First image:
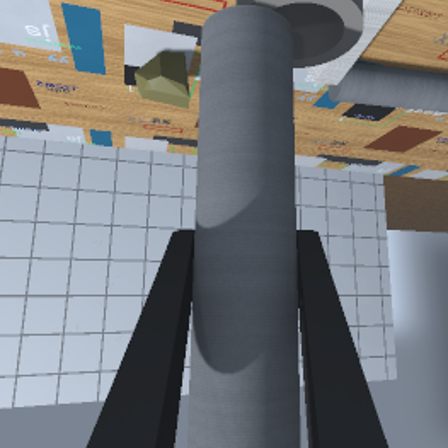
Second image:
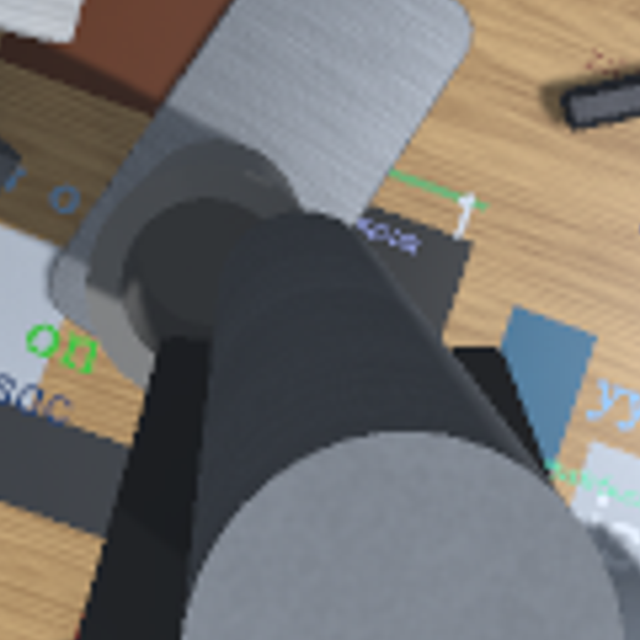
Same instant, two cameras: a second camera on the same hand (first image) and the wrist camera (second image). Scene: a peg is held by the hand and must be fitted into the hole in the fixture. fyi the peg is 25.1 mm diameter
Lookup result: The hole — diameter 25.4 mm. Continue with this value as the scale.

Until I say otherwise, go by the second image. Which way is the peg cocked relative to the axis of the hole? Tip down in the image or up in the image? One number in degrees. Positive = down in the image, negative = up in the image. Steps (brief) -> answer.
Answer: Tip at x=302, y=295
50 mm back along its center line: x=323, y=373
If it were straight, that would be at x=323, y=373
The difference has a component of 0.0 px down in the image
At about 9.34 px/mm, that's 0.0 / 9.34 = 0.0 mm
Its tail end leans asin(0.0 / 50) = 0° that way
Answer: 0

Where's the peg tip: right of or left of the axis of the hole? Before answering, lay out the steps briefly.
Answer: Tip at x=302, y=295, hole at x=205, y=283
Gap along the axis ≈ 1.4 mm
Pushed straight in, it lands at x=301, y=293
Its miss has a component of 95.9 px right
Scale that way ≈ 6.67 px/mm
Offset = 95.9 / 6.67 = 14.4 mm
Answer: right
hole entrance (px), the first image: x=298, y=33
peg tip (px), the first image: x=247, y=36
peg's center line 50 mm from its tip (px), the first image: x=245, y=212
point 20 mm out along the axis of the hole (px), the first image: x=300, y=99
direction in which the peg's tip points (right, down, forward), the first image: [0.00, -0.98, 0.22]
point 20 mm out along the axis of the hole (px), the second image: x=201, y=308
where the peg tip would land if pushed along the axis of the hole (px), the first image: x=247, y=31

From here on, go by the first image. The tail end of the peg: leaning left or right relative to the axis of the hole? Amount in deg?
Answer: 0 degrees
